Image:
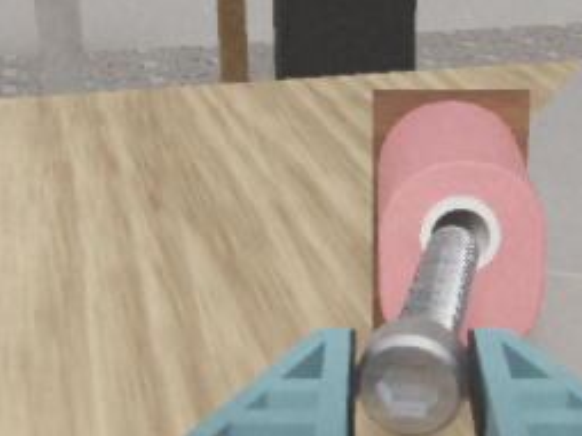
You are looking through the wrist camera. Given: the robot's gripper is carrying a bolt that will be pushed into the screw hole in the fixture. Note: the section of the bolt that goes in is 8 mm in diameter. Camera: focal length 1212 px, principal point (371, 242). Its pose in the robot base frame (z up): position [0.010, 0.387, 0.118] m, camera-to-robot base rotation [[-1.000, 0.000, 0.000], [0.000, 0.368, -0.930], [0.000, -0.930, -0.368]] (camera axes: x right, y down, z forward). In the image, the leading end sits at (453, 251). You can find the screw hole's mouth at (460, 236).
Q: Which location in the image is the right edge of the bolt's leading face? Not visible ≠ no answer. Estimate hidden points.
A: (479, 248)
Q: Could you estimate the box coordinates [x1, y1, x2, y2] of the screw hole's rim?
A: [430, 208, 490, 264]
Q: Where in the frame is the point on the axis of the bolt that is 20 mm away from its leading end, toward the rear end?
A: (435, 306)
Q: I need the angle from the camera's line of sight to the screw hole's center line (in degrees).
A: 22
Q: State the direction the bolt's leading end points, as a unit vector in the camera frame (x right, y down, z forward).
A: [0.17, -0.34, 0.92]
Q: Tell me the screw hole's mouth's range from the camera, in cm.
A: 18.9 cm
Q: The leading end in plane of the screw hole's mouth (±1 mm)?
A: No
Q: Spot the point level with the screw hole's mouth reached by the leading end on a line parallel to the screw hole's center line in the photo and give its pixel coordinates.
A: (446, 212)
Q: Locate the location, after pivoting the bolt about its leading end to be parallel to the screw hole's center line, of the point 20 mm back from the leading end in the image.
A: (462, 310)
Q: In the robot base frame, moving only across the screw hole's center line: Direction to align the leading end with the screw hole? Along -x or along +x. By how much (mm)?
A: 2.2 mm -x
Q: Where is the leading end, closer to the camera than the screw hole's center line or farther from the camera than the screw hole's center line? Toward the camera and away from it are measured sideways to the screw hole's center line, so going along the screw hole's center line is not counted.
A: Closer
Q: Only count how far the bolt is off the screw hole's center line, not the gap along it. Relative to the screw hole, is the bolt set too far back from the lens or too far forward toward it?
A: Too far forward toward the lens, 4.4 mm.
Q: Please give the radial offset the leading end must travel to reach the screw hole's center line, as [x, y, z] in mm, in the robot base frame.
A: [-2.2, 0.0, -4.0]
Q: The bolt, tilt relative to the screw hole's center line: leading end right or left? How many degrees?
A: 10° right
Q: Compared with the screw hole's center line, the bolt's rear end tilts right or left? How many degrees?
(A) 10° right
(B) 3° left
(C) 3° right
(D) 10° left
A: D
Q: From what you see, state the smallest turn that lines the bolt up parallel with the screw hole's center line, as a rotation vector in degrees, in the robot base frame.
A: [-1, 0, 10]
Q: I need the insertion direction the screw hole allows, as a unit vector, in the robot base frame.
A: [0.00, -1.00, 0.00]
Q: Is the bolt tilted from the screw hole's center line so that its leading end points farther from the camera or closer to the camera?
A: Farther
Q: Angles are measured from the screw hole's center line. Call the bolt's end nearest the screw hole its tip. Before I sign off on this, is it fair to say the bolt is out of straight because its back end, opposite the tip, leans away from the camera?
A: No
